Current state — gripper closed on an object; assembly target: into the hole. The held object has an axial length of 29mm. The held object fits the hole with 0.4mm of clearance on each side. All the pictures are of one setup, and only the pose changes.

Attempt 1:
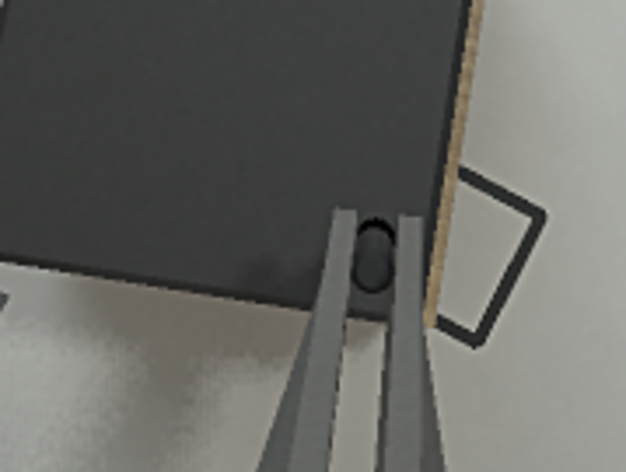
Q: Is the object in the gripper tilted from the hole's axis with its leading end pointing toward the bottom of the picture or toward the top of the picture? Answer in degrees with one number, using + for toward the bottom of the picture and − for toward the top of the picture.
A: 0

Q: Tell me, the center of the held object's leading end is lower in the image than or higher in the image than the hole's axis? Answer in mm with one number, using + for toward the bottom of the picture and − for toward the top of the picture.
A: -0.1

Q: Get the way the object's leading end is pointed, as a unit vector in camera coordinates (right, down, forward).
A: [-0.04, 0.15, 0.99]

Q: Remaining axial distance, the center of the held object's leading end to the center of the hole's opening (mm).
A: Unclear from nearly end-on: roughly 11 to 30 mm. A look from the side would settle it.

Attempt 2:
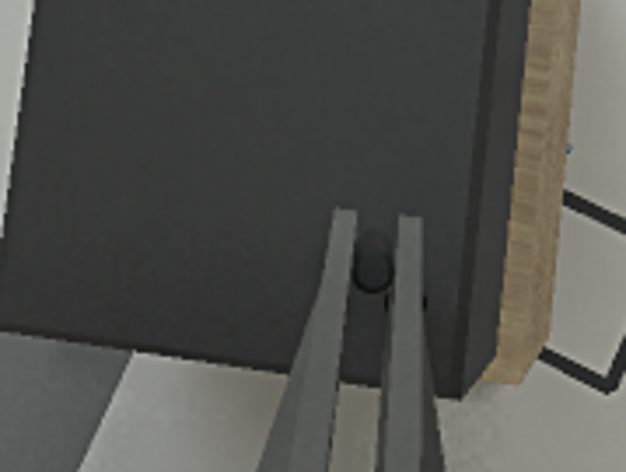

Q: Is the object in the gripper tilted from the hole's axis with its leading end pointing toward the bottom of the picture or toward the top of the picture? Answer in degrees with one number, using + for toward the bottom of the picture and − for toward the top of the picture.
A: +1

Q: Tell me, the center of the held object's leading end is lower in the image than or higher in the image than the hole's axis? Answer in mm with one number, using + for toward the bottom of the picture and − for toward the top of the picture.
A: -6.8

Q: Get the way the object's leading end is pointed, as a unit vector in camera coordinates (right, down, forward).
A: [-0.04, 0.15, 0.99]

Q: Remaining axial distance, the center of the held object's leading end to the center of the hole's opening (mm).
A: Unclear from nearly end-on: roughly 0 to 18 mm. A look from the side would settle it.

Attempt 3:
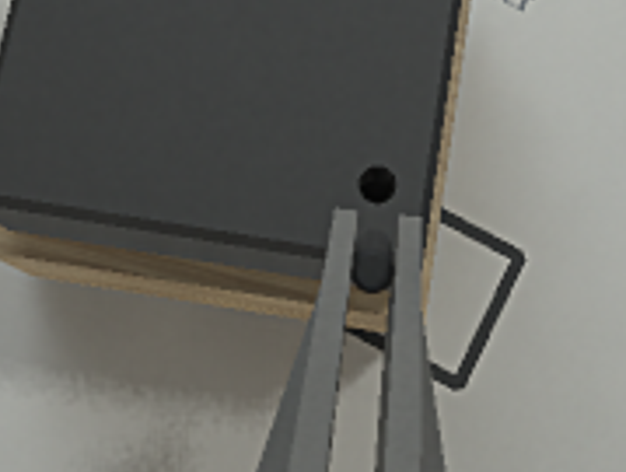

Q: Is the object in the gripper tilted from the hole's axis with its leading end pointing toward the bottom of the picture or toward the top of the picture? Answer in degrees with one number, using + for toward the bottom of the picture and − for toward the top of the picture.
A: -11

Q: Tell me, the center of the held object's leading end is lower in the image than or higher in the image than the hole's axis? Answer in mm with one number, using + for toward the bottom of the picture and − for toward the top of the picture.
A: +10.0

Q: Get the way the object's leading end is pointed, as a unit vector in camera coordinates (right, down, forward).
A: [-0.04, 0.15, 0.99]

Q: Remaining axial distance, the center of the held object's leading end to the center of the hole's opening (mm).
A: Unclear from nearly end-on: roughly 15 to 34 mm. A look from the side would settle it.

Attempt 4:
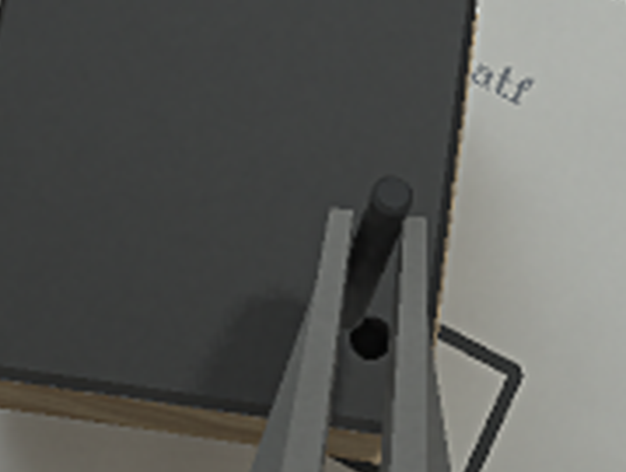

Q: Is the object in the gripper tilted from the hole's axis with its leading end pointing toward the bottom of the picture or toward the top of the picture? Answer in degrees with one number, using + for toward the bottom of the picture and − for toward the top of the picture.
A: +19

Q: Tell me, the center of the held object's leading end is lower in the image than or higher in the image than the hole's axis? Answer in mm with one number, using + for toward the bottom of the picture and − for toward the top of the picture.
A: -2.2

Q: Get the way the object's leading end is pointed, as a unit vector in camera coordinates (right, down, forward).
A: [-0.20, 0.61, 0.76]

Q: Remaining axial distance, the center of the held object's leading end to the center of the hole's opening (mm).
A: Unclear from nearly end-on: roughly 5 to 23 mm. A look from the side would settle it.

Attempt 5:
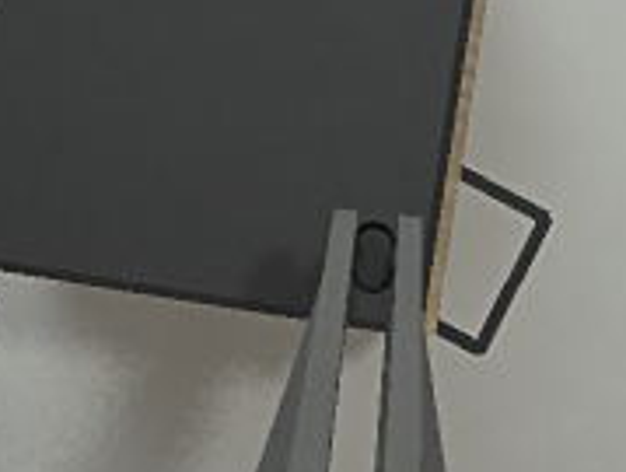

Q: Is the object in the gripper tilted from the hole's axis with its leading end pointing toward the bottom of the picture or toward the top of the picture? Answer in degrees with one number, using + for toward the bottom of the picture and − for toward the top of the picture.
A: 0

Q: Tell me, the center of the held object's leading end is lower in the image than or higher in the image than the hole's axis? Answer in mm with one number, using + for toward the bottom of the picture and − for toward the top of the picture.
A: 0.0

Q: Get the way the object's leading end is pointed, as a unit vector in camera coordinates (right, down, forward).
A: [-0.04, 0.15, 0.99]

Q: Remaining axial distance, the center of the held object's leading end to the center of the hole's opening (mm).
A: Unclear from nearly end-on: roughly 3 to 21 mm. A look from the side would settle it.

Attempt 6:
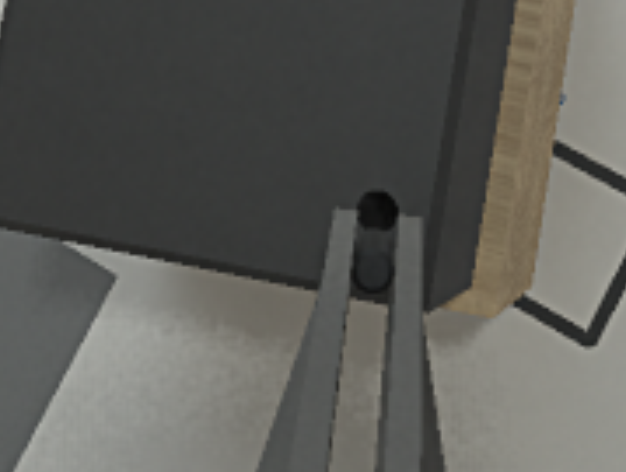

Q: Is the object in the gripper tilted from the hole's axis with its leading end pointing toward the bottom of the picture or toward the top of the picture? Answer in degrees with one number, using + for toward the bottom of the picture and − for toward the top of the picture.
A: -1

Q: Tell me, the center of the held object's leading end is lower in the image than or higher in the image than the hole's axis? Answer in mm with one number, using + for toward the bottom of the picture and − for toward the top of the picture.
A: +4.0

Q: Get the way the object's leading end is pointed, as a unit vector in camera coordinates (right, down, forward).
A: [-0.04, 0.15, 0.99]

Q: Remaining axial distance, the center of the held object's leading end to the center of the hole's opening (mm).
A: Unclear from nearly end-on: roughly 0 to 14 mm. A look from the side would settle it.

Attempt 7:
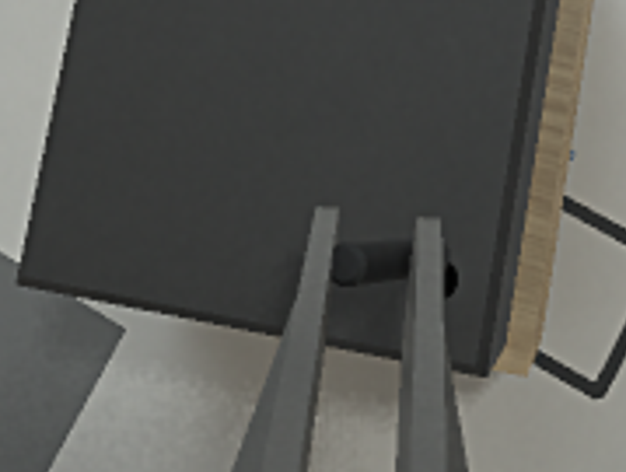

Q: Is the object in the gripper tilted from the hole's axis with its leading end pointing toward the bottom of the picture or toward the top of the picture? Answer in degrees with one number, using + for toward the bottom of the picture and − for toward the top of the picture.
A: +2

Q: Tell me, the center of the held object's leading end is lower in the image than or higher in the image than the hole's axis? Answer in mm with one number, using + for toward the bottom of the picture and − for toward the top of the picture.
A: -3.0

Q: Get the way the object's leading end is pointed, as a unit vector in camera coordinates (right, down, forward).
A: [0.30, 0.19, 0.93]

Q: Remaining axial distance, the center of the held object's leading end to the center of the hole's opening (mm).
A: Unclear from nearly end-on: roughly 3 to 22 mm. A look from the side would settle it.

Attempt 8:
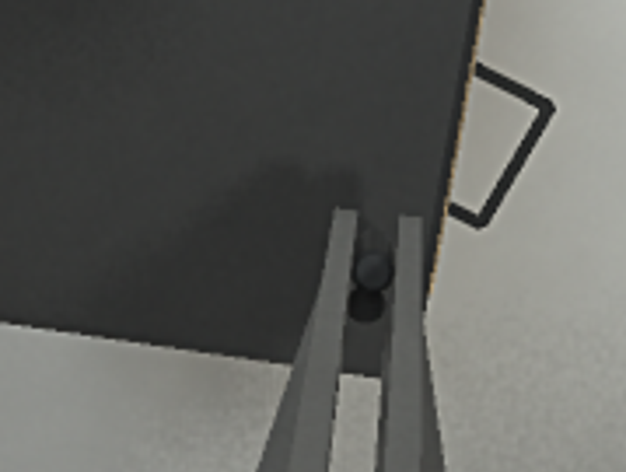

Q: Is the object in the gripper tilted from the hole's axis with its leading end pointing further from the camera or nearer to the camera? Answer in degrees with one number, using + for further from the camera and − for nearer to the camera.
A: +21

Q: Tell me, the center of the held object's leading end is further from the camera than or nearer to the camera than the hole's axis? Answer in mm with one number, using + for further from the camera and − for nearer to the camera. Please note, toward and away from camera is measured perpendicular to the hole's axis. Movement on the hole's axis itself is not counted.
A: -11.0

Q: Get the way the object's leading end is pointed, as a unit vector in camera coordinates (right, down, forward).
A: [-0.04, 0.15, 0.99]

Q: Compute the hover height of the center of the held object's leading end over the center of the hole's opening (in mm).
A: 7.0
